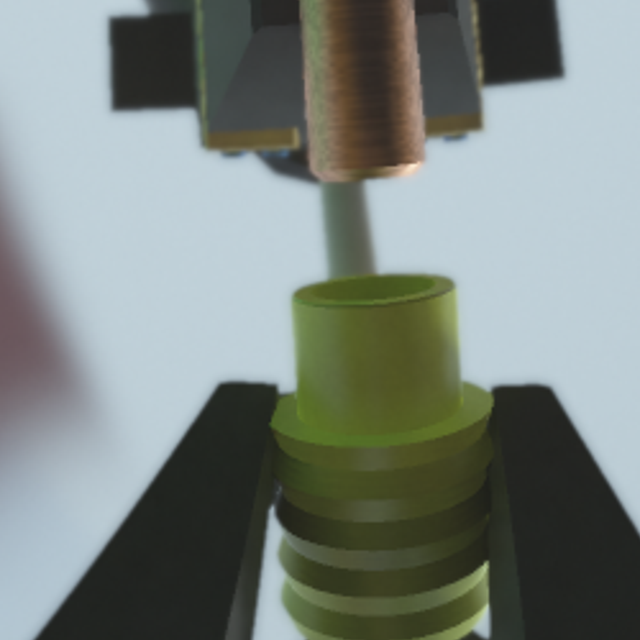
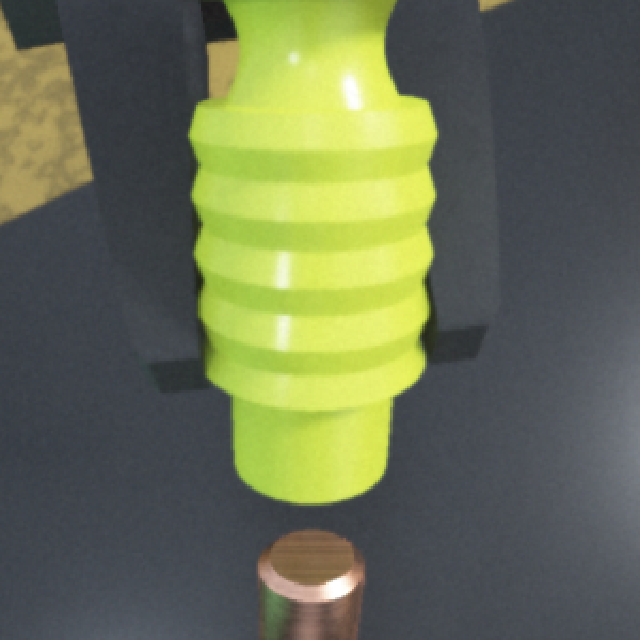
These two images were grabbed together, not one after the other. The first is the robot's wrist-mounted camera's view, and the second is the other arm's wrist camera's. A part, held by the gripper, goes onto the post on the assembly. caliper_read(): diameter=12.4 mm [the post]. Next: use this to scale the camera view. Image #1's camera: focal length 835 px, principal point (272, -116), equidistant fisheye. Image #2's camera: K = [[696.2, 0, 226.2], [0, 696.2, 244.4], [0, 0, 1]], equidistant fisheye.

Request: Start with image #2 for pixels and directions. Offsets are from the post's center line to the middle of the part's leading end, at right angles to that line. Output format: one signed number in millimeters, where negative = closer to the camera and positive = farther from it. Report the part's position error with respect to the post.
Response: 3.9
